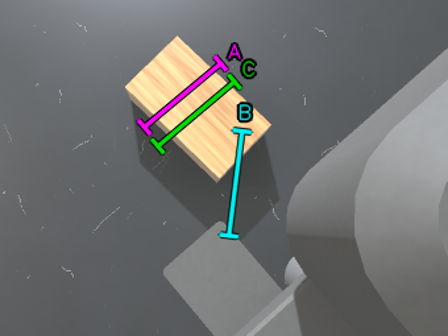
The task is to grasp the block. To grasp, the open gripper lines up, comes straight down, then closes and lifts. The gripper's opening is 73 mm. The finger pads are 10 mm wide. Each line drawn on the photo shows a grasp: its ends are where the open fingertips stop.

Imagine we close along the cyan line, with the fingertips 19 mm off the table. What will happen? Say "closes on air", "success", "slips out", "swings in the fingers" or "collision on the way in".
collision on the way in
